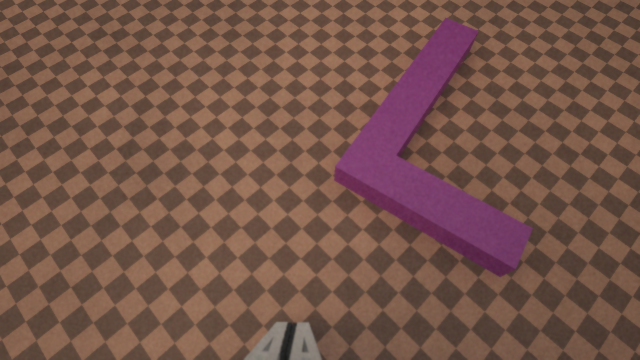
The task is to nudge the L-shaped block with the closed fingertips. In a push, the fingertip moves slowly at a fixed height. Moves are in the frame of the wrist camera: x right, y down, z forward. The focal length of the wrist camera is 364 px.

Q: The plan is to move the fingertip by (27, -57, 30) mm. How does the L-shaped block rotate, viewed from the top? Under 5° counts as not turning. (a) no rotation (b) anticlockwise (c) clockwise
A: c

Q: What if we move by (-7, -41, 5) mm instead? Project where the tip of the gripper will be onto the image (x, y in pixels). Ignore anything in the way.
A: (273, 209)
